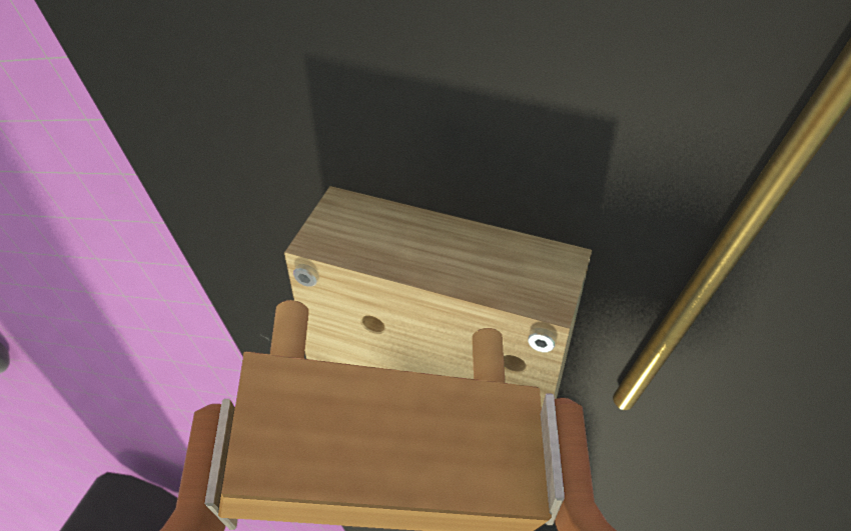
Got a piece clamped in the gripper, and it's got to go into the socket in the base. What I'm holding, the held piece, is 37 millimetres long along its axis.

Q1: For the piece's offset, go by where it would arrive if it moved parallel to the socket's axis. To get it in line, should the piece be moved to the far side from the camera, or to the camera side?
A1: To the far side from the camera, 38.7 mm.

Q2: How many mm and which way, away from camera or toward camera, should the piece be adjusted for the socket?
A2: 38.7 mm away from the camera.

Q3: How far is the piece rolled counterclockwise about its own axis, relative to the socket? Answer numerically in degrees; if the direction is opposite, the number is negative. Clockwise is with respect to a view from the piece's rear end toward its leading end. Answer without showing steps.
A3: -17

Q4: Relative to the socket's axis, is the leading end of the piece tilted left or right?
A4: Left

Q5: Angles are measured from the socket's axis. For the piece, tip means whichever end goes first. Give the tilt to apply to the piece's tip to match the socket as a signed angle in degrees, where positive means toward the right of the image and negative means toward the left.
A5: +21°

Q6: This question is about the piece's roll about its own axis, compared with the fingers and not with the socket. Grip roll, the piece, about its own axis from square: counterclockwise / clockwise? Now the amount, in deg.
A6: Clockwise, 17°

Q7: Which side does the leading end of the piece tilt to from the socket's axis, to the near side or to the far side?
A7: Near side

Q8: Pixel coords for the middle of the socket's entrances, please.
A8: (441, 344)

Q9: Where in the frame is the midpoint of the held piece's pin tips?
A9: (393, 320)

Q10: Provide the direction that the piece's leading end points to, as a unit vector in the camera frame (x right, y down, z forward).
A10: [-0.01, -0.83, 0.55]

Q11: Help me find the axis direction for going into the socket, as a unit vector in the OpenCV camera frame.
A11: [0.32, -0.70, 0.64]

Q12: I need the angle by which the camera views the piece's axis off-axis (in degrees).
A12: 60°

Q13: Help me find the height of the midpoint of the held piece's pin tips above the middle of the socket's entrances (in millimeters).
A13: 26.8 mm

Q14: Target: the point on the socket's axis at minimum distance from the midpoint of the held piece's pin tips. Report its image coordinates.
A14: (403, 432)

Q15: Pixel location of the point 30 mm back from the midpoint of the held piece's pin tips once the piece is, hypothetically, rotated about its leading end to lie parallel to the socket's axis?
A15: (325, 456)

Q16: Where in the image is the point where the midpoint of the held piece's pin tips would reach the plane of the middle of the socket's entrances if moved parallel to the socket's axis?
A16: (439, 228)
